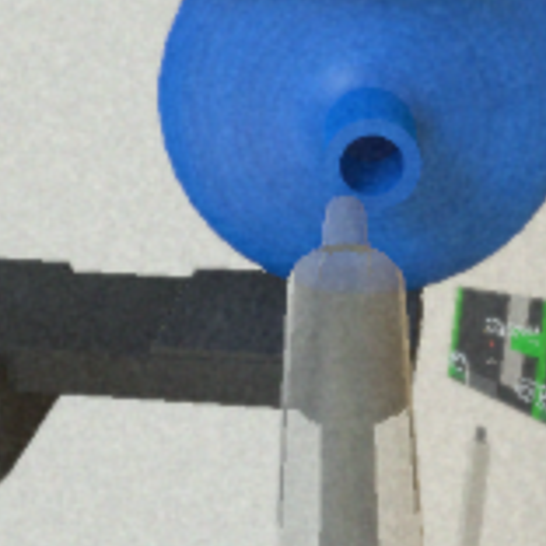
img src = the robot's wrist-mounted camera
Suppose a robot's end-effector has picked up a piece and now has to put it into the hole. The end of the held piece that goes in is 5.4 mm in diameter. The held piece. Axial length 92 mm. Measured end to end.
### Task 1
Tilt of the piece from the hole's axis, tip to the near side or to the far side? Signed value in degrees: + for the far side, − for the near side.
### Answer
-12.1
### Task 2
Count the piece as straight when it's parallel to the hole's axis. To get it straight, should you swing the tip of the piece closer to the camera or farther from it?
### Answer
farther
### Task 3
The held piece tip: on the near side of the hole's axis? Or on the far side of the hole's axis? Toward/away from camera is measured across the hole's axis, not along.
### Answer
Far side
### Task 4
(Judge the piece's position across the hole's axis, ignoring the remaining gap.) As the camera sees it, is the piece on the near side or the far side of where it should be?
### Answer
the far side
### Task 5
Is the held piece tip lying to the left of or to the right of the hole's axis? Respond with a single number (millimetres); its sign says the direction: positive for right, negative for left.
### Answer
-3.1
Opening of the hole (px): [371, 165]
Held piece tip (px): [345, 211]
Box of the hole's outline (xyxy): [339, 135, 404, 195]
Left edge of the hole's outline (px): [339, 166]
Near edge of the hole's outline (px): [371, 134]
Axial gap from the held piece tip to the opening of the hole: 1.8 mm
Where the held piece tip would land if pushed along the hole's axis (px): [345, 205]
